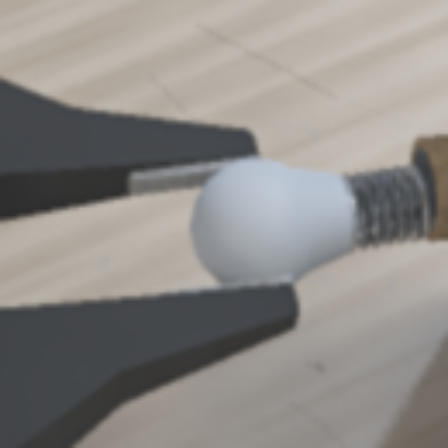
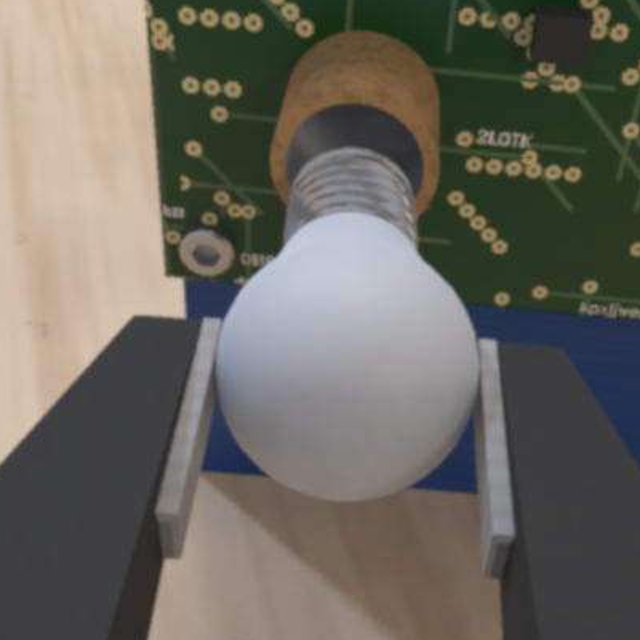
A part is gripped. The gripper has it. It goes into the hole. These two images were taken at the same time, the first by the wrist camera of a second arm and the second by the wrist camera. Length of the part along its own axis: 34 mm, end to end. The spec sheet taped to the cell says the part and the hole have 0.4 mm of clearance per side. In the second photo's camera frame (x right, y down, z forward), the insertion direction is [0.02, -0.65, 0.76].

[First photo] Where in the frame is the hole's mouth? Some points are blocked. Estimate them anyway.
(424, 189)
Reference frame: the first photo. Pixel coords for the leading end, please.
(418, 202)
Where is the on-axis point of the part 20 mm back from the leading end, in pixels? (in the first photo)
(288, 222)
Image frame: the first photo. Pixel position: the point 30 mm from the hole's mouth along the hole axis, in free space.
(225, 210)
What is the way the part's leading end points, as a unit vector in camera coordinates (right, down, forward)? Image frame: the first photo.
[0.97, -0.13, 0.20]
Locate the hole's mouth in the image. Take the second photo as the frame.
(354, 168)
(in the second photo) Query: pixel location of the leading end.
(352, 201)
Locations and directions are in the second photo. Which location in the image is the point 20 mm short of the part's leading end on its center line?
(349, 331)
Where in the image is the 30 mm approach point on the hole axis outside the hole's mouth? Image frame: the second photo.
(326, 377)
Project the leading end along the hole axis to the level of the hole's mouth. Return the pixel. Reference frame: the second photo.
(352, 198)
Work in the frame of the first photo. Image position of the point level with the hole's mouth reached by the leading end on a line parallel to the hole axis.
(421, 201)
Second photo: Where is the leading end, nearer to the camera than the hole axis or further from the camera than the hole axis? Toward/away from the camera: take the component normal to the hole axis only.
further
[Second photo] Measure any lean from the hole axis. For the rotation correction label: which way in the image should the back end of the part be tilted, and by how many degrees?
Left, 3°
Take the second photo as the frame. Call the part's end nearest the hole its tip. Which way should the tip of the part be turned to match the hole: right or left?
Right
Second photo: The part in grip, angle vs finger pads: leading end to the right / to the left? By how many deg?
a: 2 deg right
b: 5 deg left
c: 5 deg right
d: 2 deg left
d
